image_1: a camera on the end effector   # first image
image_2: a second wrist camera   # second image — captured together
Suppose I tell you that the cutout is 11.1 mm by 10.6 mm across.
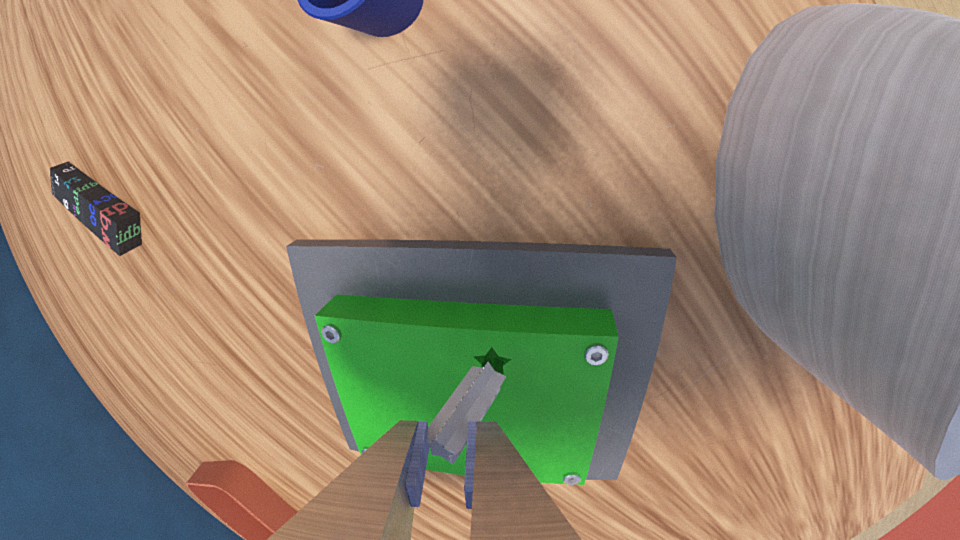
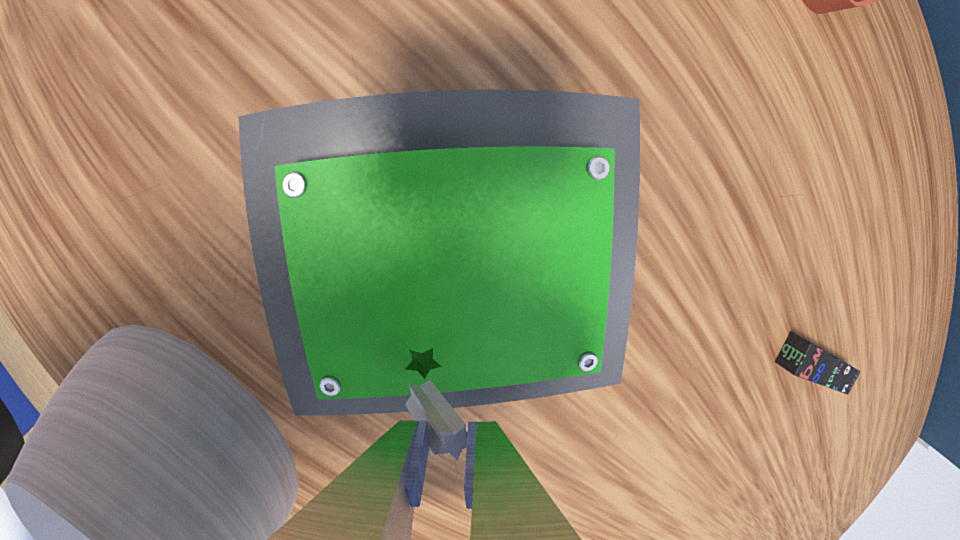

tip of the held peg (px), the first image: (489, 374)
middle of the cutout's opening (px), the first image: (492, 362)
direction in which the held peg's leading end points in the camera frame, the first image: [0.45, -0.49, 0.75]
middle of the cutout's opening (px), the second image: (422, 362)
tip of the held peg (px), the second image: (420, 394)
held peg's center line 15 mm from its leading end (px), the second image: (439, 421)
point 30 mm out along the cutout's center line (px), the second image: (423, 430)
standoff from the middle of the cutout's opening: 10 mm
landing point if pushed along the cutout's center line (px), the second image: (420, 374)
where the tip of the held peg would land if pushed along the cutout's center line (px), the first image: (495, 351)
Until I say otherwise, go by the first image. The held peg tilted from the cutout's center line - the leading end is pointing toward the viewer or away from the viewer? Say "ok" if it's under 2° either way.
toward
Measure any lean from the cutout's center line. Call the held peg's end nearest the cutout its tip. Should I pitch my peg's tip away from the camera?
Yes.
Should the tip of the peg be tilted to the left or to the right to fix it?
The tip should be tilted to the left.
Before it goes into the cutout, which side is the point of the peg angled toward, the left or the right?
It's angled toward the right.
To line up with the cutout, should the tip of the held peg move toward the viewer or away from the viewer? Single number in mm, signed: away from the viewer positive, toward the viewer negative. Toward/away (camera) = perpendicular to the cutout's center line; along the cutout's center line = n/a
+4
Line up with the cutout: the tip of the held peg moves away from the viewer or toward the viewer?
away
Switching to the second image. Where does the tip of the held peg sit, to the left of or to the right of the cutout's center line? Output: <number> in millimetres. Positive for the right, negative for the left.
-1
